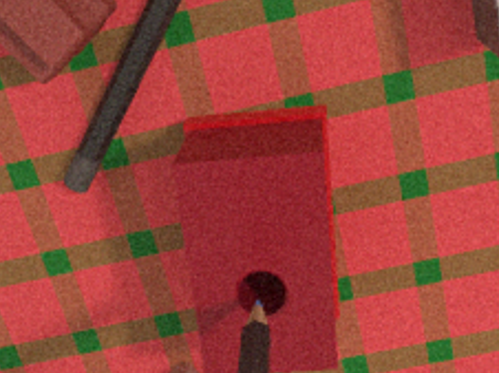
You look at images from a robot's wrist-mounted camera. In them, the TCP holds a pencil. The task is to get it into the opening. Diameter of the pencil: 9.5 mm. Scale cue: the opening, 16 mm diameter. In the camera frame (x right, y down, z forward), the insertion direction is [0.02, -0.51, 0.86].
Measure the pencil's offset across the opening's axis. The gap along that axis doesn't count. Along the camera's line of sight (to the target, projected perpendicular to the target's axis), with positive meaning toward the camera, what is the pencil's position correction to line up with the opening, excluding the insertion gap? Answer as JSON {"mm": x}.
{"mm": -1}
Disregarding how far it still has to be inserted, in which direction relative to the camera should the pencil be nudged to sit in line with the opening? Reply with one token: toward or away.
away
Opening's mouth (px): (261, 295)
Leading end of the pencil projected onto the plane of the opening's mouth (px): (259, 291)
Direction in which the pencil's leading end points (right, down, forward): [0.00, -0.54, 0.84]
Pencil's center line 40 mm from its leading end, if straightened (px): (251, 359)
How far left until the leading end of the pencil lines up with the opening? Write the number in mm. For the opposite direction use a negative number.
-1
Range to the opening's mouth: 28.6 cm
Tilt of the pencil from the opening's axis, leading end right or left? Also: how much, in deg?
Left, 2 degrees
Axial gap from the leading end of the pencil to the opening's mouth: 8 mm
